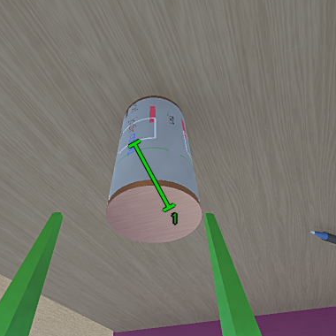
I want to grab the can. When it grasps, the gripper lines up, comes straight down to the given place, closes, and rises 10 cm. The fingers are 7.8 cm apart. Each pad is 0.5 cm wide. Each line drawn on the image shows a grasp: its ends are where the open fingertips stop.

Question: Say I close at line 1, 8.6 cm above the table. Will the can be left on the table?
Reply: No
